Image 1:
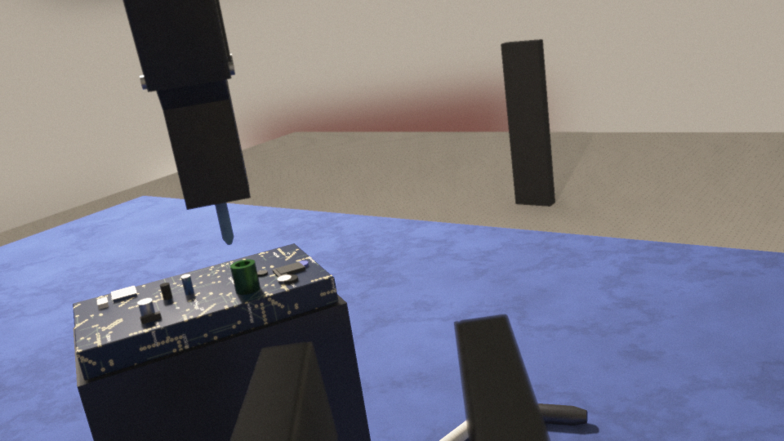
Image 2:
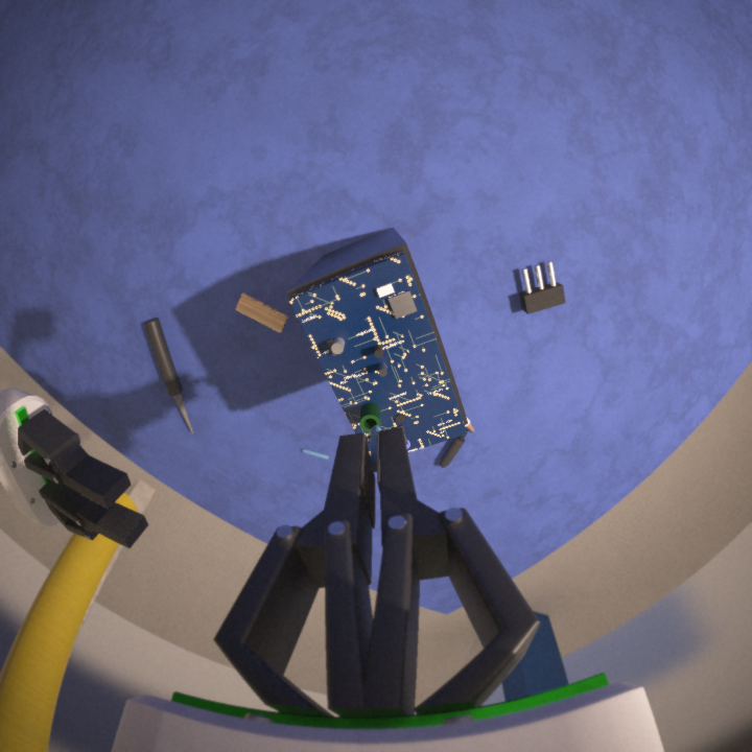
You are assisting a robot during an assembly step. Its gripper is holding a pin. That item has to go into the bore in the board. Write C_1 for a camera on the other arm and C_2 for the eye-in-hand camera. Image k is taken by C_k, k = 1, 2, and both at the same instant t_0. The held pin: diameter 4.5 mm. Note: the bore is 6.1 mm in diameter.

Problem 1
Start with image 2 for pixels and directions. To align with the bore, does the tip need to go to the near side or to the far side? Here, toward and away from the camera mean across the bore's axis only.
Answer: Far side

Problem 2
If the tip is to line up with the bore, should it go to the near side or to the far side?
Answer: Far side
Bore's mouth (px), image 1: [242, 263]
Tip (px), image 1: [229, 244]
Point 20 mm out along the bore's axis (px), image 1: [232, 215]
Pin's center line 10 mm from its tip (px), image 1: [224, 220]
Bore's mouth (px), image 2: [370, 423]
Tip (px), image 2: [375, 426]
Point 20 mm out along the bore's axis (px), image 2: [369, 450]
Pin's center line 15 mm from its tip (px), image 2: [375, 447]
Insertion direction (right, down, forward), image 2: [0.00, -0.45, 0.89]
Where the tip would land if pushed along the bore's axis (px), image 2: [375, 416]
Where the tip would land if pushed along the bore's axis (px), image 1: [233, 262]

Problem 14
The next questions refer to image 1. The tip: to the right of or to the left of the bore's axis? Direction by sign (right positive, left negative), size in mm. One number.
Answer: -3.2
